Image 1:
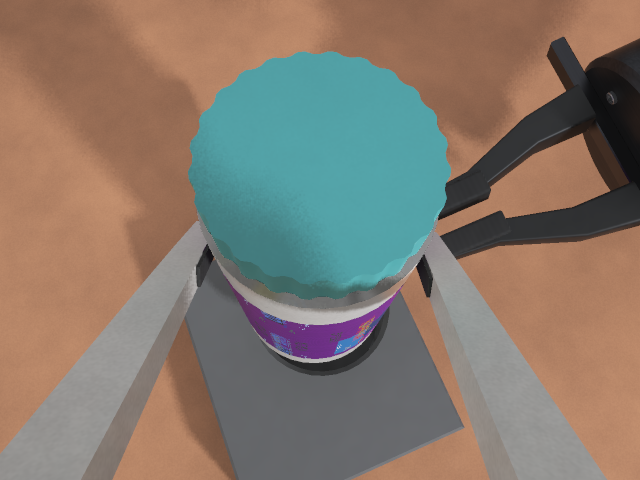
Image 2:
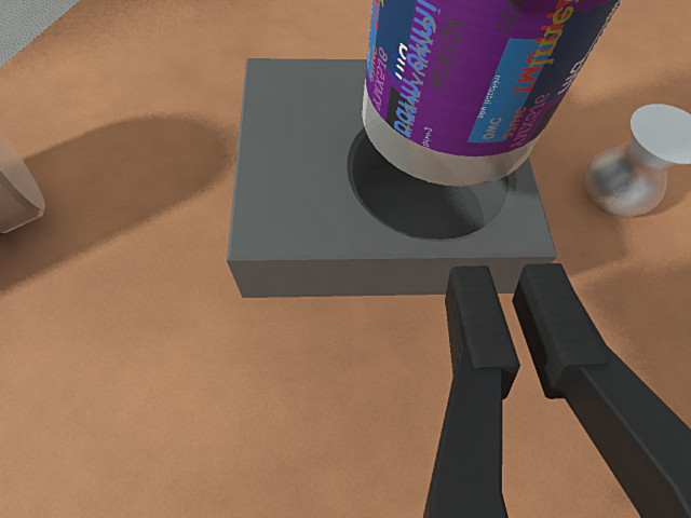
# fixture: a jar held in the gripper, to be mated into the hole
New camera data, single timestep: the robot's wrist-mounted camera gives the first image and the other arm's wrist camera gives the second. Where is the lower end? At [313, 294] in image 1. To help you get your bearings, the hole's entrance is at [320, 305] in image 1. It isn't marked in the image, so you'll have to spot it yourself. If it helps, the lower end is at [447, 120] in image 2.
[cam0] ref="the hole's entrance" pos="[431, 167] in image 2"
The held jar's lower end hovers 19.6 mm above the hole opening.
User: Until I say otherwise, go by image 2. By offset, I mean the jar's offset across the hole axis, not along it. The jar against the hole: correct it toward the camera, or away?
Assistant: toward the camera
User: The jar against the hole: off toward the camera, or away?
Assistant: away
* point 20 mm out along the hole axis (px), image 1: [322, 293]
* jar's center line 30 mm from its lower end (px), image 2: [475, 35]
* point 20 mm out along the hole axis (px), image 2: [444, 127]
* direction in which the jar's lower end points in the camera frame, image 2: [-0.04, 0.46, 0.89]
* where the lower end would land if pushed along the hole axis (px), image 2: [434, 160]
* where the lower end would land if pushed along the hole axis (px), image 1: [313, 305]
